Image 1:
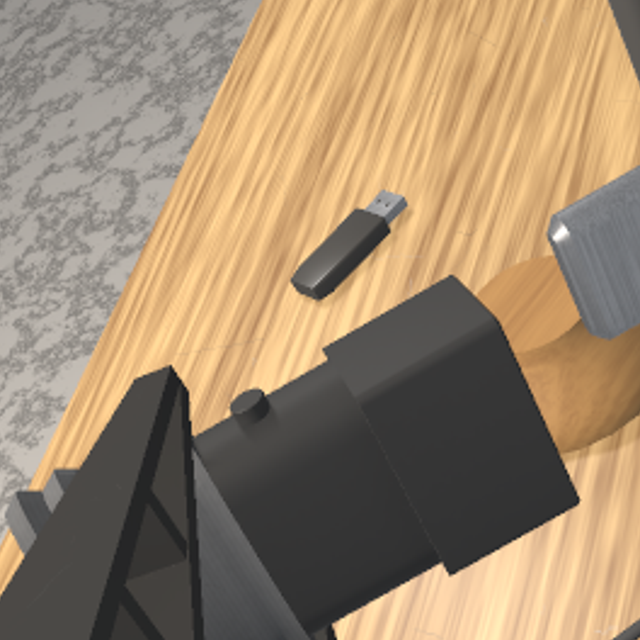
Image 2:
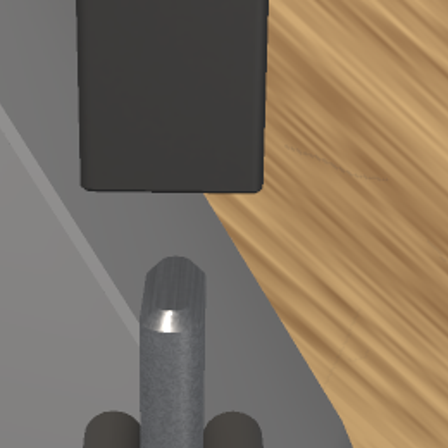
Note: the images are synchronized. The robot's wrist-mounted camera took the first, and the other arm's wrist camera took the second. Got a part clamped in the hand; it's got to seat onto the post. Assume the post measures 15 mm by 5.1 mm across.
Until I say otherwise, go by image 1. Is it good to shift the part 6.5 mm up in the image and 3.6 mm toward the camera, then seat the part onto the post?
Yes. It's already straight, so go ahead.
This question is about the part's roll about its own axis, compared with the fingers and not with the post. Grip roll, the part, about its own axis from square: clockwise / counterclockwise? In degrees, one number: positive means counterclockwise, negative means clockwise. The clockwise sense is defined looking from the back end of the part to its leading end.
7
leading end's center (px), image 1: [517, 388]
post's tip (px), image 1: [570, 285]
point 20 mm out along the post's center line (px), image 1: [396, 384]
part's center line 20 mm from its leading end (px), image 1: [348, 483]
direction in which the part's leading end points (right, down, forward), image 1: [0.87, -0.49, -0.06]
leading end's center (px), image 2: [176, 148]
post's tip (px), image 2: [173, 282]
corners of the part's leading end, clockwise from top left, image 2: [103, 109], [259, 111], [263, 195], [79, 192]
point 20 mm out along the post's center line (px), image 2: [174, 39]
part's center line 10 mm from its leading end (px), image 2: [177, 29]
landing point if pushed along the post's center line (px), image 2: [176, 251]
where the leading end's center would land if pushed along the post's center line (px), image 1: [595, 344]
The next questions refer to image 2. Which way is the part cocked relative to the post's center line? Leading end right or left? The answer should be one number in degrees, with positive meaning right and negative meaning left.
0
